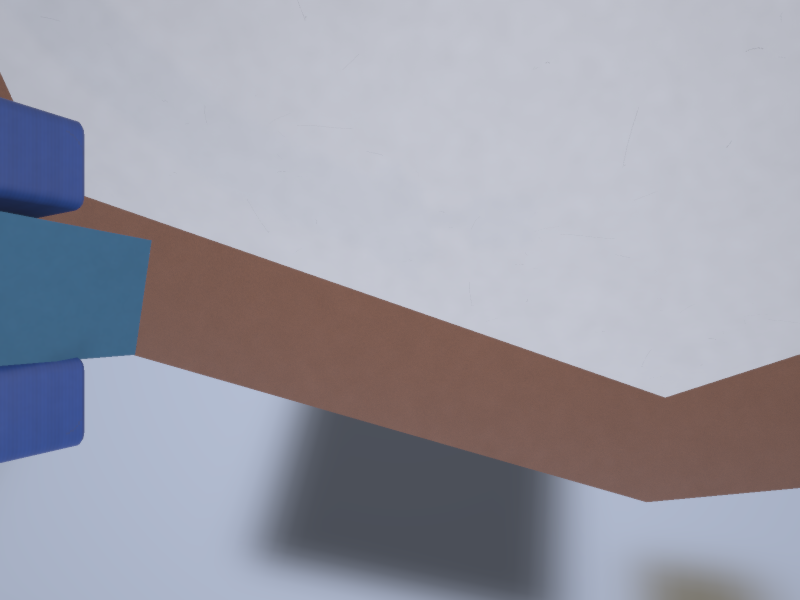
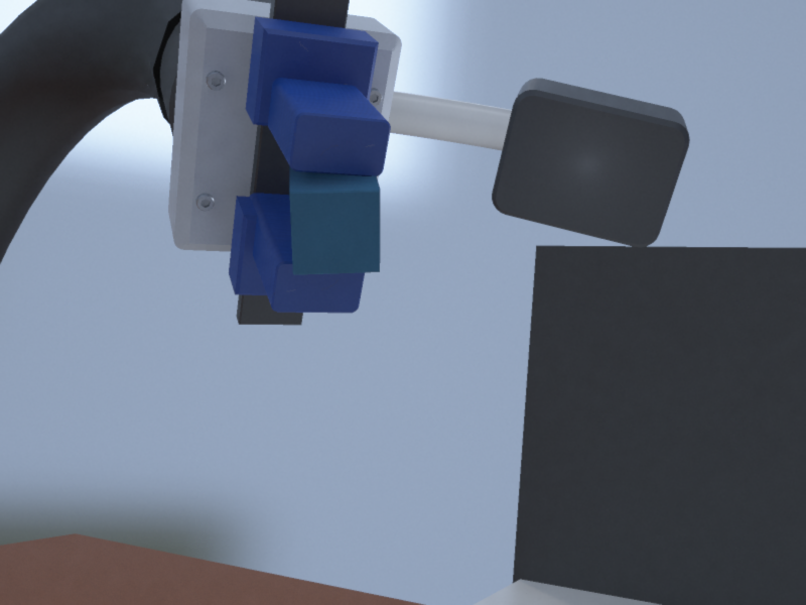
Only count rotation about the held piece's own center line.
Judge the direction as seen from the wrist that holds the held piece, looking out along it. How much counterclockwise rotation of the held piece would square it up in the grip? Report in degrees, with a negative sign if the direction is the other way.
9
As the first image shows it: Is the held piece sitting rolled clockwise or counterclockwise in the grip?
clockwise
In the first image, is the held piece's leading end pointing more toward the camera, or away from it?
away
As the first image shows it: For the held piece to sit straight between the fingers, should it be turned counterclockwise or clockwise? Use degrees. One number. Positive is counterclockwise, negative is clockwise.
9
